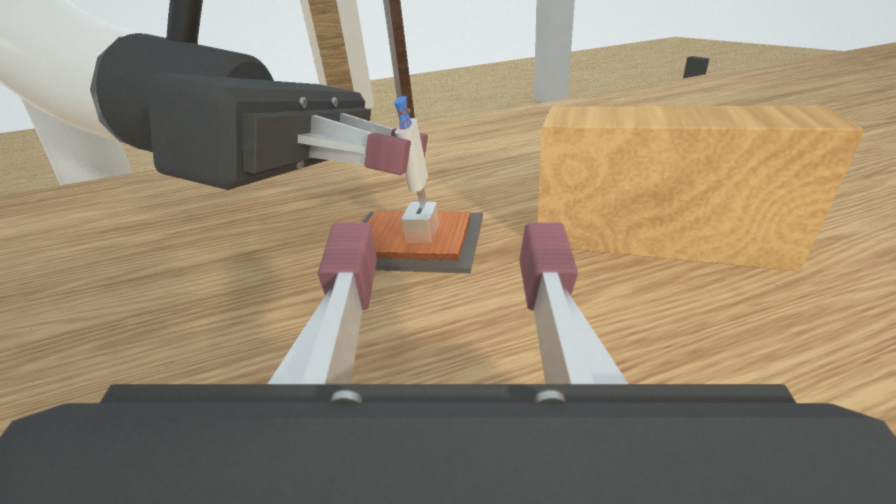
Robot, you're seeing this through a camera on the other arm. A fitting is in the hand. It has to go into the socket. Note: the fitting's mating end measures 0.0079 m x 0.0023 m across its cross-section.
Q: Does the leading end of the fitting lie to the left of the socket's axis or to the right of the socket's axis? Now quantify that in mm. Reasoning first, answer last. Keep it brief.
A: Tip at (423,204), socket at (419,210)
Gap along the axis ≈ 3.6 mm
Pushed straight in, it lands at (424,210)
Its miss has a component of 4.8 px to the right
Scale that way ≈ 1.77 px/mm
Offset = 4.8 / 1.77 = 2.7 mm
Final answer: right, 2.7 mm

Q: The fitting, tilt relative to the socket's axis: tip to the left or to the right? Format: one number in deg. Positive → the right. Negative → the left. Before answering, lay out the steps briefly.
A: Tip at (423,204)
50 mm back along its center line: (404,116)
If it were straight, that would be at (412,114)
The difference has a component of 8.6 px to the left
At about 2.03 px/mm, that's 8.6 / 2.03 = 4.2 mm
Its top leans asin(4.2 / 50) = 5° that way, so its tip points to the right
Final answer: +5
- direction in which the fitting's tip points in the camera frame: [0.16, 0.80, 0.59]
